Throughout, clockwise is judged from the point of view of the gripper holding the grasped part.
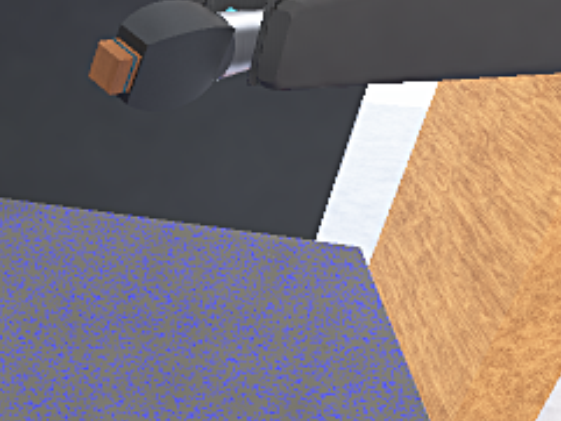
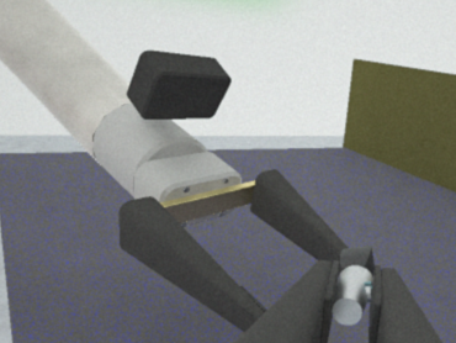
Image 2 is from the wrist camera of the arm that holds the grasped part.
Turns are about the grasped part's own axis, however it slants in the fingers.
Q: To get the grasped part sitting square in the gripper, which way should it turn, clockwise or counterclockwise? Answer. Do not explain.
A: clockwise
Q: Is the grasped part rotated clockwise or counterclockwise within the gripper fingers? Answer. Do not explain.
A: counterclockwise
